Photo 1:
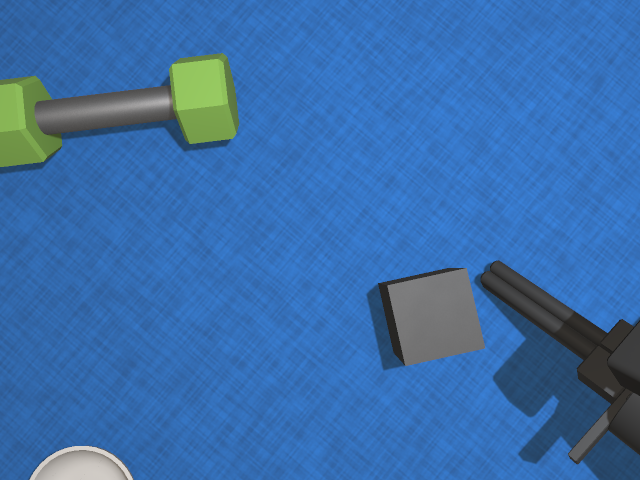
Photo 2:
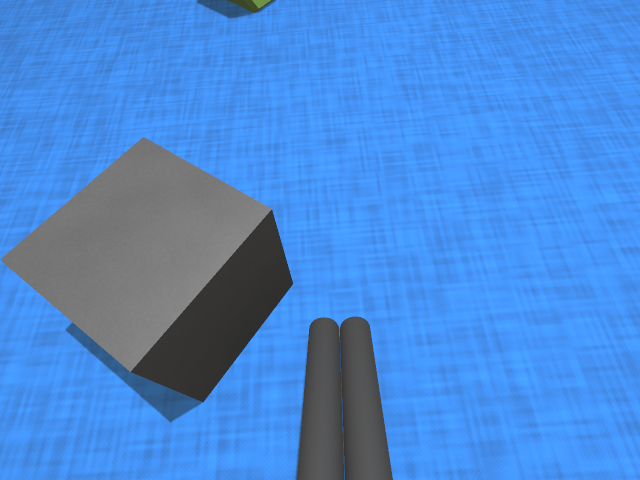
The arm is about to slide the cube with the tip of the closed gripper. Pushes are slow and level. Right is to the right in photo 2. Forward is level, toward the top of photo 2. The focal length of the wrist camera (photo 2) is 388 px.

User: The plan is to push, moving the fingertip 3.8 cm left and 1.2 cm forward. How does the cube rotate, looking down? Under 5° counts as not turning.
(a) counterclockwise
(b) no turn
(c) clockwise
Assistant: b
